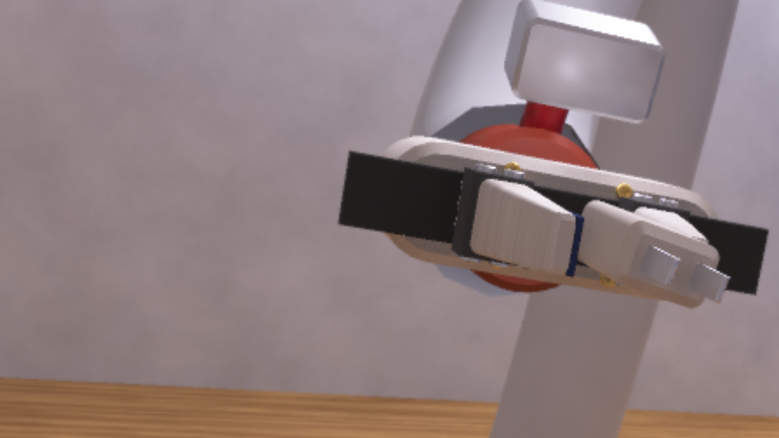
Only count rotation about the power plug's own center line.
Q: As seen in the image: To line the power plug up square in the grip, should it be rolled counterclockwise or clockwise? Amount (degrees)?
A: Counterclockwise, 9.6 degrees

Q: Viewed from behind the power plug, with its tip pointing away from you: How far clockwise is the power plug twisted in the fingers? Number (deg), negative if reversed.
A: -9.6

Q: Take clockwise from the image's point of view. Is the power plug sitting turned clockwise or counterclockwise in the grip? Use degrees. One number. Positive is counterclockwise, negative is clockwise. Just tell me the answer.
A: -9.6
